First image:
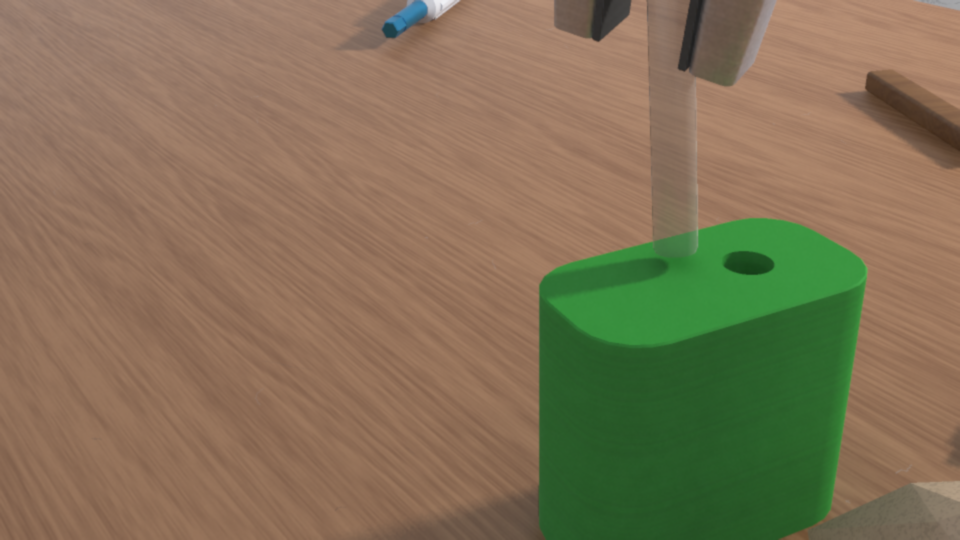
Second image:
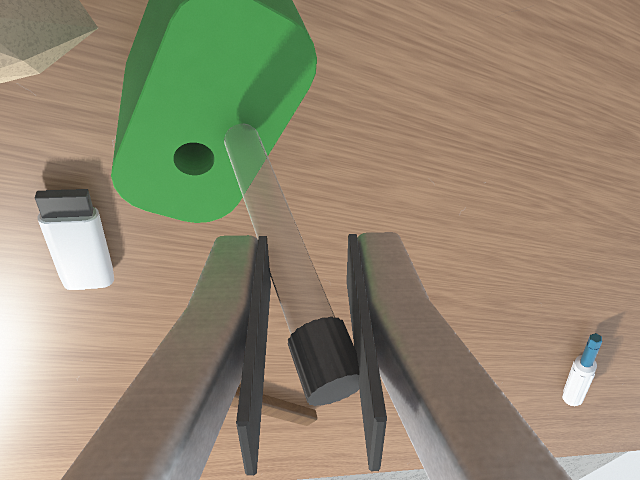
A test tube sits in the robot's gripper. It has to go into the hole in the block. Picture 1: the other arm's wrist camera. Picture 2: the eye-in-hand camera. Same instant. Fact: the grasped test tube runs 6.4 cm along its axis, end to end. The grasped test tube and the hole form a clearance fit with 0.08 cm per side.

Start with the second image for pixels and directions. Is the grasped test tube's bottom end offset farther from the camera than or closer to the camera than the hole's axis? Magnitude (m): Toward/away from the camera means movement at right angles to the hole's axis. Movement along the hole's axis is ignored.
0.0069 m closer
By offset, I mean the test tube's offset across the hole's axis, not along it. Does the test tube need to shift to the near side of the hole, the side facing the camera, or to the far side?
far
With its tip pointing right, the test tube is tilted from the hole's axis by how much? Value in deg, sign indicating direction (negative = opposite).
-7
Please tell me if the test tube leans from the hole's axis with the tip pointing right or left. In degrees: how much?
7° left
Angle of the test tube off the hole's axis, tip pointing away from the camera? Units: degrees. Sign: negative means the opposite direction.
-6
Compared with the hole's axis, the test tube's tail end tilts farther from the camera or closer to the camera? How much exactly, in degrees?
6° farther
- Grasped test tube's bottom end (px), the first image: (675, 251)
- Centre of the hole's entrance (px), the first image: (747, 262)
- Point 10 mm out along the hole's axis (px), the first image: (752, 213)
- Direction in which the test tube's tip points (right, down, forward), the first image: [0.07, 0.94, 0.32]
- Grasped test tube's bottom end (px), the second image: (240, 136)
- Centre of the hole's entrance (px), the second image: (194, 159)
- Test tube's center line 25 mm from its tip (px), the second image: (269, 212)
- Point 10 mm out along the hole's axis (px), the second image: (195, 185)
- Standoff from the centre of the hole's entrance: 0.0024 m
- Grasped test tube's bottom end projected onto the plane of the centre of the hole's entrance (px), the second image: (239, 131)
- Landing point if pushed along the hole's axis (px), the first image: (674, 262)
